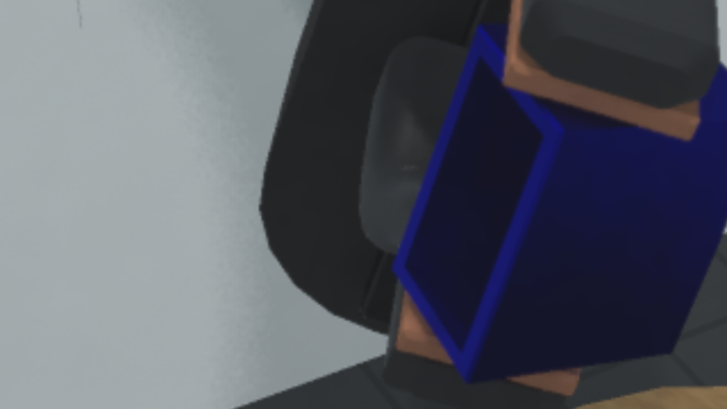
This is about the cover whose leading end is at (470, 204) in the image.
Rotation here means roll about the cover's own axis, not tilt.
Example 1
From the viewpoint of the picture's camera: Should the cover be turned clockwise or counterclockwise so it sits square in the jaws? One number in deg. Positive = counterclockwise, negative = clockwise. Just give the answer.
-4

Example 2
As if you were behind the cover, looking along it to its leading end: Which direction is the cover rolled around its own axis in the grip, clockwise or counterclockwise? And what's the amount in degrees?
4° clockwise

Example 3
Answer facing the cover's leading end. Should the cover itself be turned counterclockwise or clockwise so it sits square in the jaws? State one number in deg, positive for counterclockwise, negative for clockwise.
-4

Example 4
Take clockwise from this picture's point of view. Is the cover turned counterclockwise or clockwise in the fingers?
counterclockwise
